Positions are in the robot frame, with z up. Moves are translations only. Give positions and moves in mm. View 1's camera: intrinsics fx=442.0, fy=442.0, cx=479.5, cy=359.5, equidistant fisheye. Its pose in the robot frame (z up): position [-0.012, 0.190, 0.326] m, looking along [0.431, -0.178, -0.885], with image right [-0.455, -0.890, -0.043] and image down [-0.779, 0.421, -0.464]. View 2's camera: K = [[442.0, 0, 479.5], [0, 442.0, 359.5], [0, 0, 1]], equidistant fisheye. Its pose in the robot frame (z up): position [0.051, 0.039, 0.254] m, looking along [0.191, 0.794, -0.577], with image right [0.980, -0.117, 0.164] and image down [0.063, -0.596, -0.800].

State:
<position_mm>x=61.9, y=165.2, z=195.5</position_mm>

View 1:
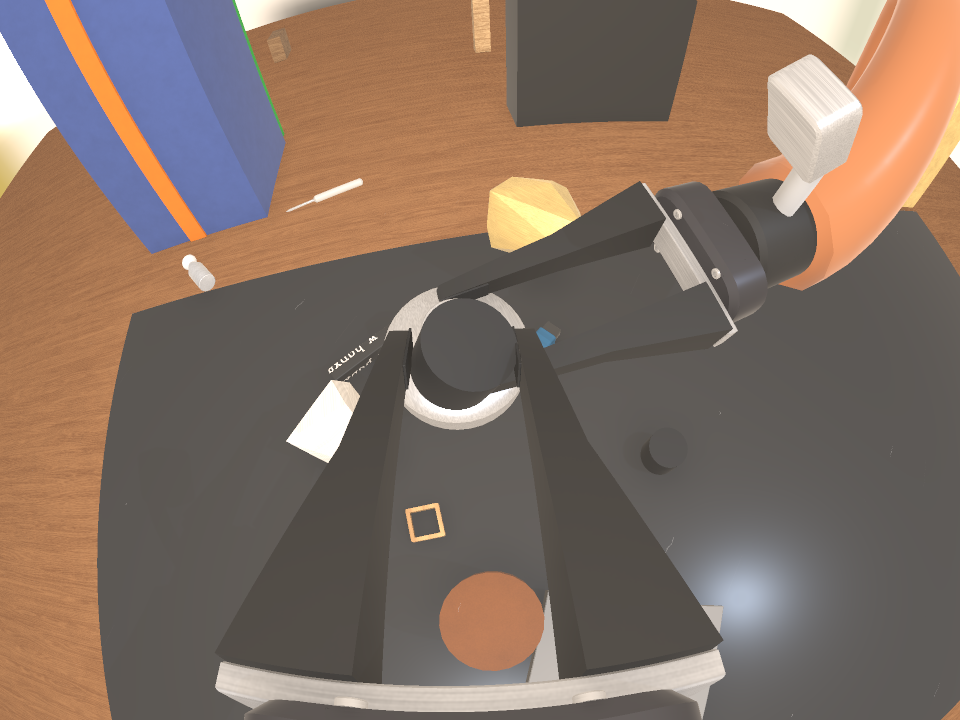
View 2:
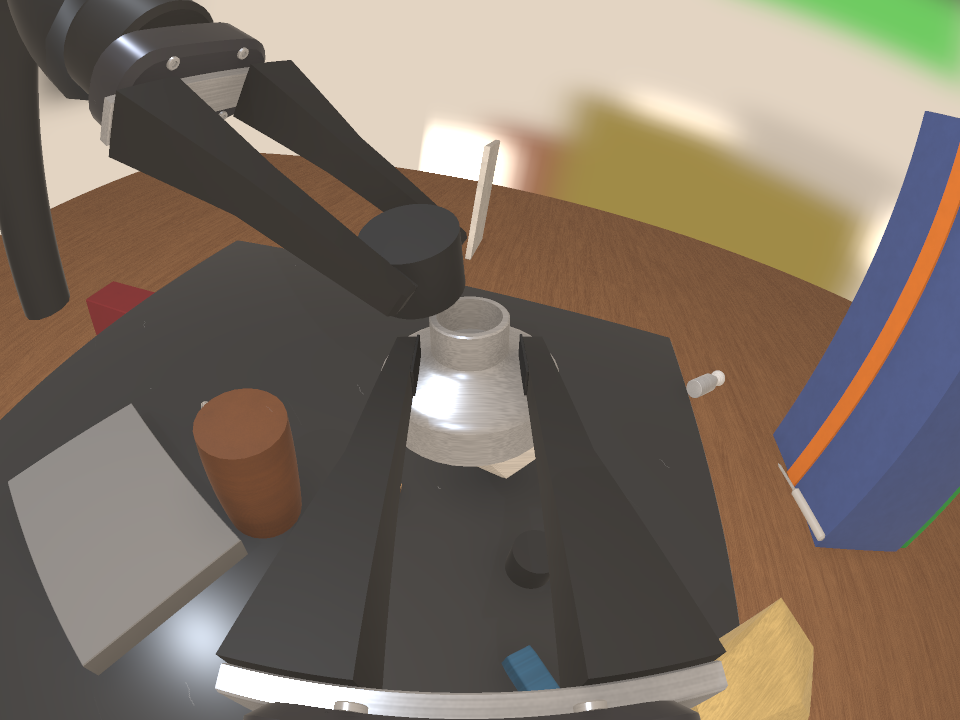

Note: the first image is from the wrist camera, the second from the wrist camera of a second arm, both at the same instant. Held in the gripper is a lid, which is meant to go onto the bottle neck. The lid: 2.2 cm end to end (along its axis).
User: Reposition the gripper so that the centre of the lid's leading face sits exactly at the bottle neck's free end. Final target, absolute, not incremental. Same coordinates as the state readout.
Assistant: x=79.1, y=156.7, z=190.6
